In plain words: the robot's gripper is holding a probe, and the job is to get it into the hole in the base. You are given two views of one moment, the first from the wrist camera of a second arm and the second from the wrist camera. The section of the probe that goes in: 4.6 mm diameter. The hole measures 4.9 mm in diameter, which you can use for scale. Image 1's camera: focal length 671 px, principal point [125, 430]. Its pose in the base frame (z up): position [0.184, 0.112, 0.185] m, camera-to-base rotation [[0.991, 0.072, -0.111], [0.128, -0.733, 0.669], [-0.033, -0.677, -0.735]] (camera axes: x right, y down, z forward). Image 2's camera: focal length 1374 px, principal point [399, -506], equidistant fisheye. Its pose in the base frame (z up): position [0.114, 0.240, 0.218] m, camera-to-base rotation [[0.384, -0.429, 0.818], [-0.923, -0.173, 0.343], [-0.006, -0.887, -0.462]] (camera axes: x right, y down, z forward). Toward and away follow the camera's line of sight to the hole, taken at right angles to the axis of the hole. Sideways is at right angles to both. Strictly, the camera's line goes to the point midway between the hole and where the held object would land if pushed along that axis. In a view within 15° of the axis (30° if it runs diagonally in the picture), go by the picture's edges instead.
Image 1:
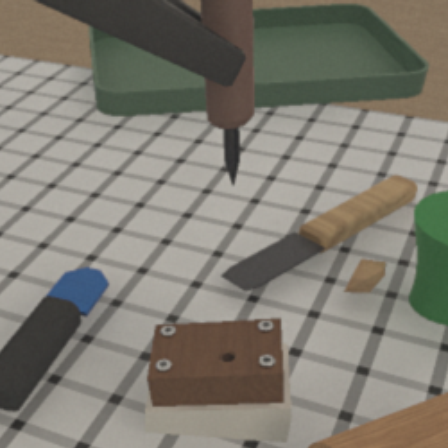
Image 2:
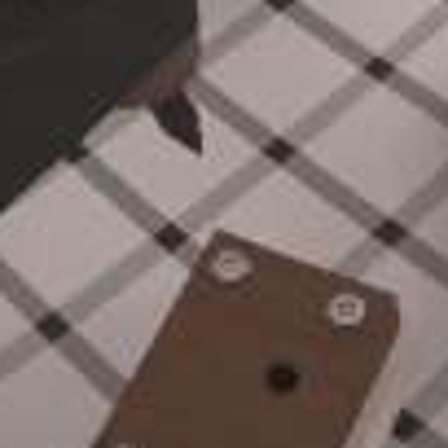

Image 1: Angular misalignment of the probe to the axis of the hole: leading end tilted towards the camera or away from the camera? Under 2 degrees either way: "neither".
Towards

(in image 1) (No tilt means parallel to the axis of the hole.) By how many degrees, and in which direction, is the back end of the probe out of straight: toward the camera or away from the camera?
10.7°, away from the camera

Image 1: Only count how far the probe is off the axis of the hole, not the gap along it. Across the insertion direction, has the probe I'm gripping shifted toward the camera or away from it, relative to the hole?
It has shifted away from the camera.

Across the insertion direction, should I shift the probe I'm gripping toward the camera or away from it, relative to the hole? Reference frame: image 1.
I should shift it toward the camera.
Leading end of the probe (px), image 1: [233, 185]
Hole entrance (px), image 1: [227, 356]
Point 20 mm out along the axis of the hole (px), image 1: [223, 310]
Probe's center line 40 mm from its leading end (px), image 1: [227, 23]
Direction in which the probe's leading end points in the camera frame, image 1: [0.13, 0.81, 0.58]
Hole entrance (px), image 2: [280, 377]
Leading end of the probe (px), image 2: [199, 152]
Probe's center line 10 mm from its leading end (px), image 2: [169, 103]
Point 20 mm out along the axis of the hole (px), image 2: [261, 331]
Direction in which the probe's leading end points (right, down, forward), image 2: [0.23, 0.84, 0.49]
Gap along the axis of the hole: 61 mm
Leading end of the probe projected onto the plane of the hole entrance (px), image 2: [272, 339]
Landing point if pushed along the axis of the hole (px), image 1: [242, 348]
